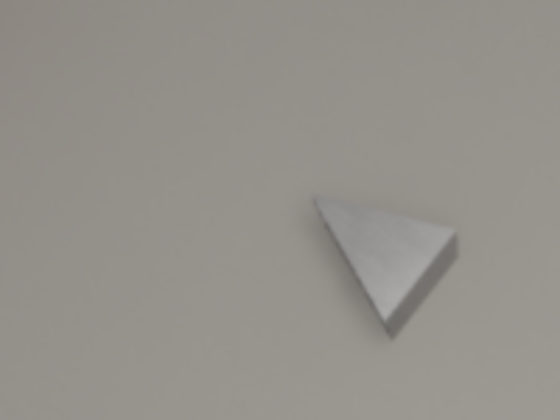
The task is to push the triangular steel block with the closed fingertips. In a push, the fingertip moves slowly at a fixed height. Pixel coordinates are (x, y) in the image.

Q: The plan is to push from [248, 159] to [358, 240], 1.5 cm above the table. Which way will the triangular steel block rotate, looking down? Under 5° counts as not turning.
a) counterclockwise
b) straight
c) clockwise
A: b
